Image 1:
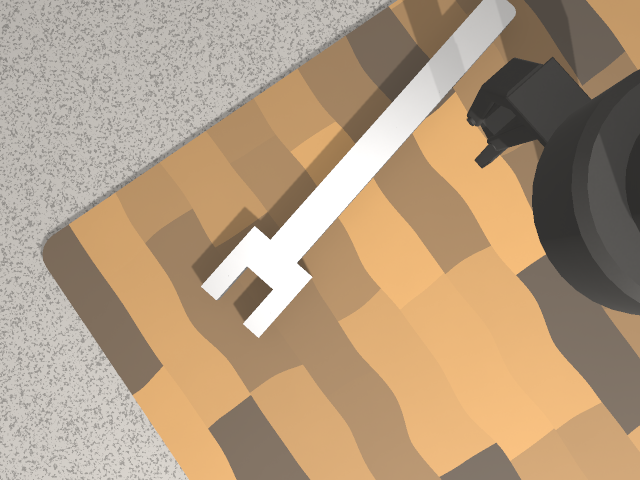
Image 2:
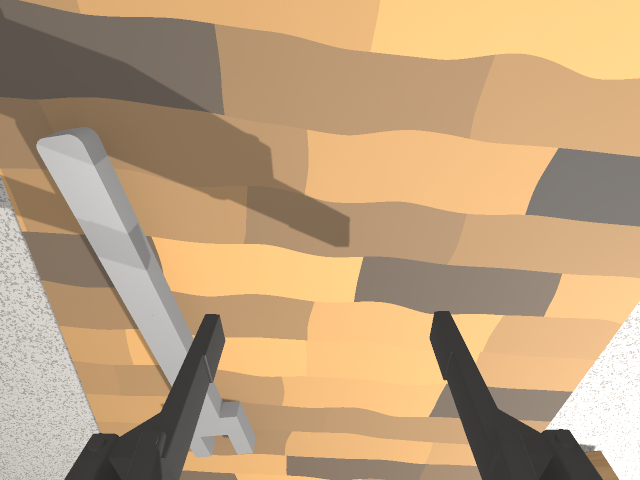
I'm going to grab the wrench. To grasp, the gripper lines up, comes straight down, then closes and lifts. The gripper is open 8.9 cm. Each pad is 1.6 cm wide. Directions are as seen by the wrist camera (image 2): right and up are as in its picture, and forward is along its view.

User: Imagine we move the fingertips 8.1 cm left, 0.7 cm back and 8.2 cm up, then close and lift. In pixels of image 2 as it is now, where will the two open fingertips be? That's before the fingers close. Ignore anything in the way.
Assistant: (21, 130) and (237, 125)

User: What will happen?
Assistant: It swings in the fingers, since they grip too far from its center of mass.
